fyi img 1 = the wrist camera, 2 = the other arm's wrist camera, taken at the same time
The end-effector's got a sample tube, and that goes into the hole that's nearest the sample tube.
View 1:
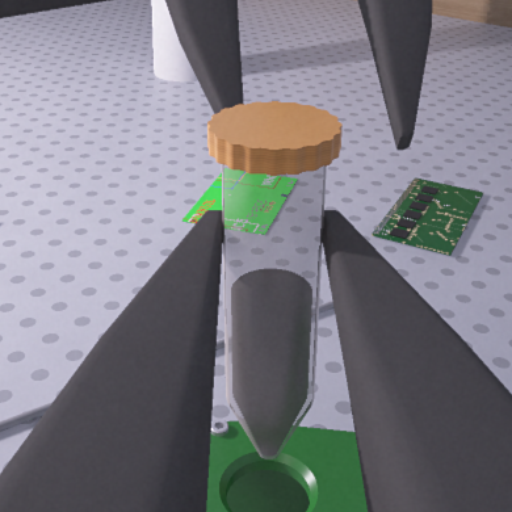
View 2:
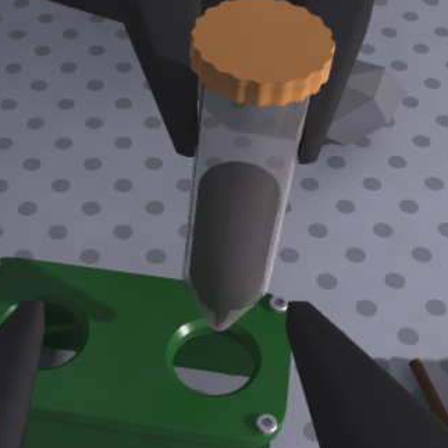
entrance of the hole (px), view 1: [268, 488]
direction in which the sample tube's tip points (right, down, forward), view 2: [-0.02, 0.63, 0.77]
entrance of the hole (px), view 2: [213, 356]
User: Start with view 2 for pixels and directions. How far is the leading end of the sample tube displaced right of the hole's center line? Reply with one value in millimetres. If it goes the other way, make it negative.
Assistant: +0.3
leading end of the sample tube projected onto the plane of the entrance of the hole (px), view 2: [215, 353]
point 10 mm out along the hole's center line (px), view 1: [269, 462]
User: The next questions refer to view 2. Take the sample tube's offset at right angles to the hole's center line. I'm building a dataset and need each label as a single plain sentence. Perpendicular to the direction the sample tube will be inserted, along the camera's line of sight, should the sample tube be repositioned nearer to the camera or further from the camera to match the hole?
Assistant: It should be repositioned nearer to the camera.
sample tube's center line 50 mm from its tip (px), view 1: [271, 304]
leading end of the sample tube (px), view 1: [269, 451]
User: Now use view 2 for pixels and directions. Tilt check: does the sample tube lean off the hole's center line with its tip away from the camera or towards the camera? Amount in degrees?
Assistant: towards, 1 degree
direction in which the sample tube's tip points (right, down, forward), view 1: [0.00, 0.89, 0.45]
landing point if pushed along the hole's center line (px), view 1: [267, 491]
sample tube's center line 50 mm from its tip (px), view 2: [237, 202]
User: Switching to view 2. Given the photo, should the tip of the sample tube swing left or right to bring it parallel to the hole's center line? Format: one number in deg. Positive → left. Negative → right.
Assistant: -1
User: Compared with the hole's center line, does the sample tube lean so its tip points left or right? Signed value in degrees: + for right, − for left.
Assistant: -1
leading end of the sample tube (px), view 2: [218, 322]
